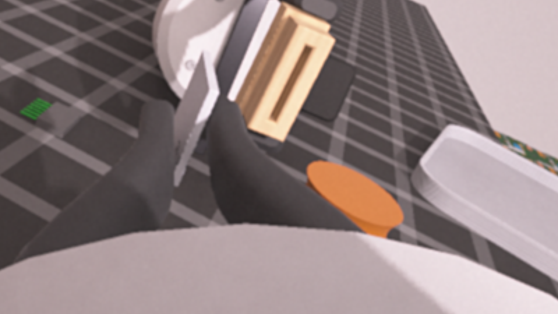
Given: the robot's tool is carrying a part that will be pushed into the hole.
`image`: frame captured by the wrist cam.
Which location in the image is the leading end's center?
[189, 90]

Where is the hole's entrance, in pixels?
[290, 85]

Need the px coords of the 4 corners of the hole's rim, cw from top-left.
[305, 45], [314, 48], [276, 123], [267, 120]

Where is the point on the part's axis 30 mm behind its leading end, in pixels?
[193, 135]

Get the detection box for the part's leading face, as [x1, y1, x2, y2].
[169, 49, 209, 130]

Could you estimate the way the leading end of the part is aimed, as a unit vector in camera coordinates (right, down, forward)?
[0.00, -0.30, 0.96]

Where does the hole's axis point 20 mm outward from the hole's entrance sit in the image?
[305, 110]

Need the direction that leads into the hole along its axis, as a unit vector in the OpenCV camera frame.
[0.00, -0.30, 0.96]

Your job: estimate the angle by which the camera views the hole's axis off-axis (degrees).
21.7 deg

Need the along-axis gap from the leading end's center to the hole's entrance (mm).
10.5 mm

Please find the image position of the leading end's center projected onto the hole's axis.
[297, 97]

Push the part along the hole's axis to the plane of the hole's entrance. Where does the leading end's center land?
[188, 78]

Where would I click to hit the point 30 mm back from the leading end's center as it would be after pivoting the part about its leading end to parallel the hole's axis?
[193, 135]

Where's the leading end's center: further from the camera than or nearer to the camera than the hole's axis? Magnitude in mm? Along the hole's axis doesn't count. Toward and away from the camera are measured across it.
nearer, 11.5 mm

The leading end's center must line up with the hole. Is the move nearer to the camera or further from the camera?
further

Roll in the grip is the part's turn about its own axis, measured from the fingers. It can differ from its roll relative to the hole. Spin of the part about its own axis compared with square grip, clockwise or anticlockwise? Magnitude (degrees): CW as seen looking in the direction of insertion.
clockwise, 21.5 deg

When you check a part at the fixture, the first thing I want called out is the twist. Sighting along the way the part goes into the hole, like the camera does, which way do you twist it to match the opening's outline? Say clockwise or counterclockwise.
clockwise

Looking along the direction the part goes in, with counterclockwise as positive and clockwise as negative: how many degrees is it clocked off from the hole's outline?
1.5°

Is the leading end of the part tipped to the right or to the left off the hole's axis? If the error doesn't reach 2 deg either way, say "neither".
neither

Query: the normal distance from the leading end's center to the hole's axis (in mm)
29.3 mm
